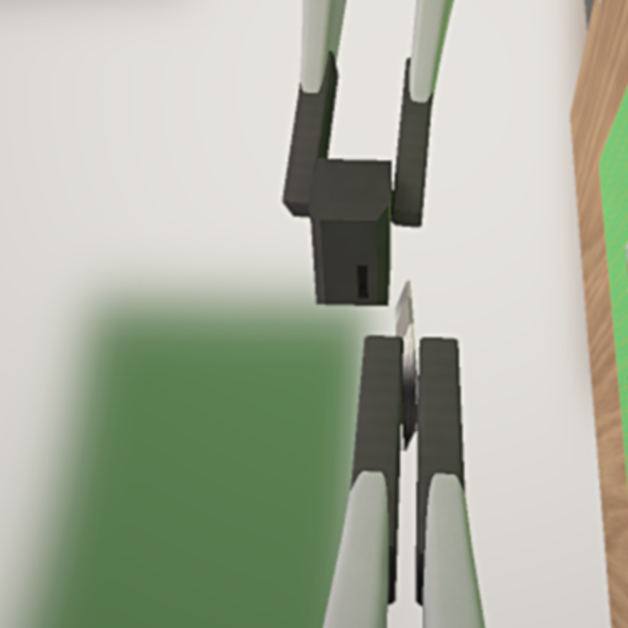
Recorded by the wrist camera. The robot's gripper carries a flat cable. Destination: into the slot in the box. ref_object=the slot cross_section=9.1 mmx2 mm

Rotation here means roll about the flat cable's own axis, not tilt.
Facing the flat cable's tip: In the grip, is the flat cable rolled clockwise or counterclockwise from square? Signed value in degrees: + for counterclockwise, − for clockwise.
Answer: 16.1

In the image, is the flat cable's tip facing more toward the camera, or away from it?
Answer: away
